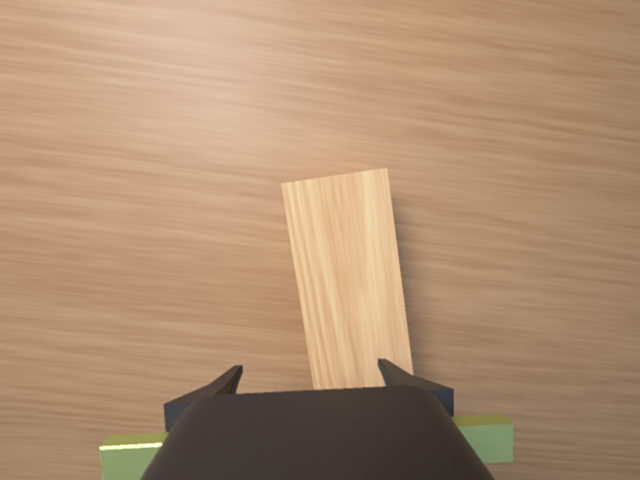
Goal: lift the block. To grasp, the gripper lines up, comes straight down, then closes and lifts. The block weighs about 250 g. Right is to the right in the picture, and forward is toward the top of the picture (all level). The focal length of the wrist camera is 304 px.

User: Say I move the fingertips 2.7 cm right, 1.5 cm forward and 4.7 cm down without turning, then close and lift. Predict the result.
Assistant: It's held firmly, and lifts cleanly.
